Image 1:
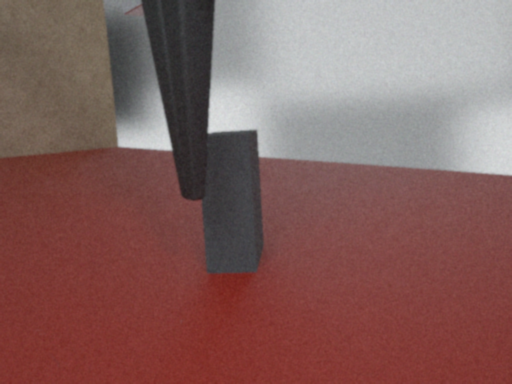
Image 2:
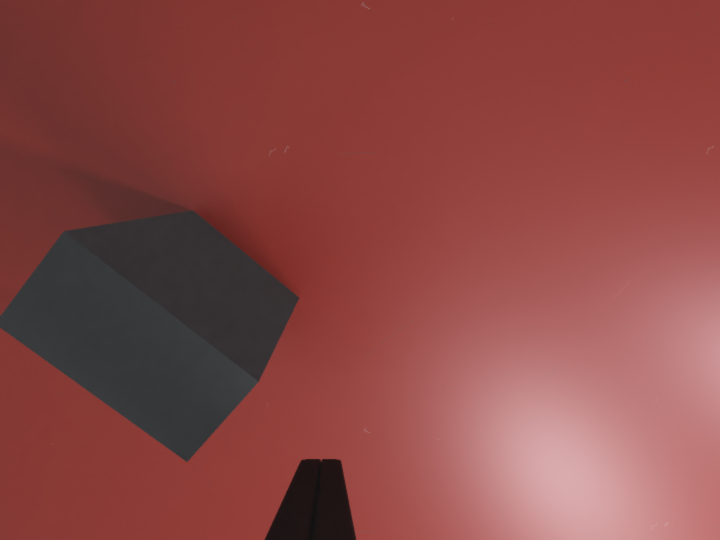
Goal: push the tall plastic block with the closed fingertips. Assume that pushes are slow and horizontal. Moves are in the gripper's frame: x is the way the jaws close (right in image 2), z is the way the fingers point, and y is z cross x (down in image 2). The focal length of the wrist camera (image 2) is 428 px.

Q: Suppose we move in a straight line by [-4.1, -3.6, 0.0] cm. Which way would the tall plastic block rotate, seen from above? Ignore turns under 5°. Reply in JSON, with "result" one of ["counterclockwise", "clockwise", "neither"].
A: {"result": "clockwise"}
